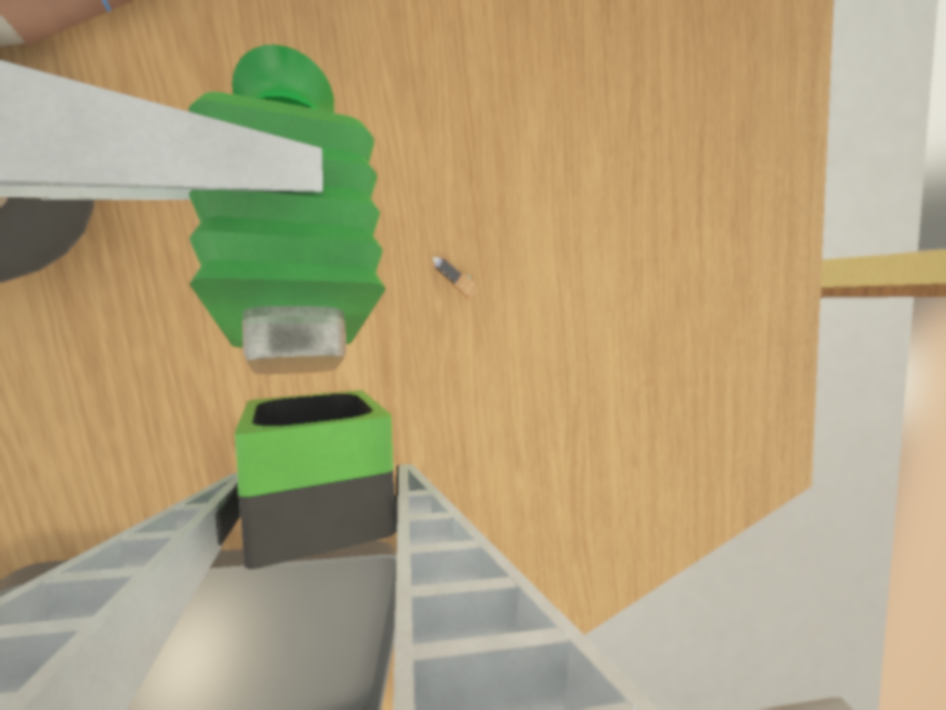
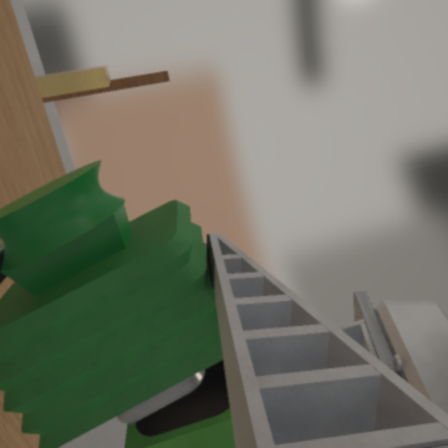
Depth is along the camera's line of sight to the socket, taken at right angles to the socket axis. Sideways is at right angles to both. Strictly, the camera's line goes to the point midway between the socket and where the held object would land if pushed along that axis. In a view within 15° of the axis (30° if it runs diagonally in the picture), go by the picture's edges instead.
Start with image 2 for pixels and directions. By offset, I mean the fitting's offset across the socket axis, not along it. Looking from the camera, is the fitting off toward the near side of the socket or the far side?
Near side
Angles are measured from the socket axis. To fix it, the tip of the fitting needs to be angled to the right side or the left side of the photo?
It needs to be angled to the left side.
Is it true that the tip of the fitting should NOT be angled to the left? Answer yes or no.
no
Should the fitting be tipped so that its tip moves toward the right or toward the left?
Its tip should move toward the left.
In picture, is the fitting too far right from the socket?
No
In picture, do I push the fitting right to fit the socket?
Yes
